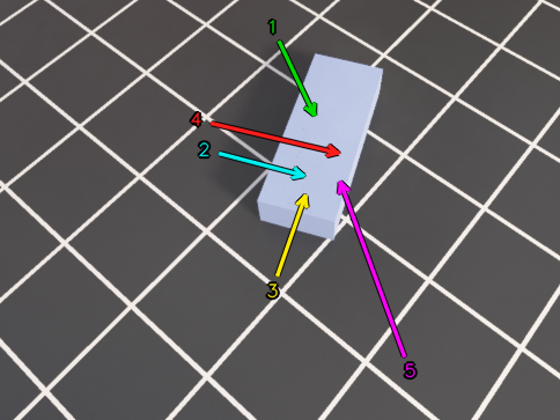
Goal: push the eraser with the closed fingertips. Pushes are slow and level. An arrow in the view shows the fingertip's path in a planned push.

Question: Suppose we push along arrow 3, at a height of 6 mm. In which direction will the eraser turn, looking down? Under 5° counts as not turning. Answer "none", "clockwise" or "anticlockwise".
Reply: none
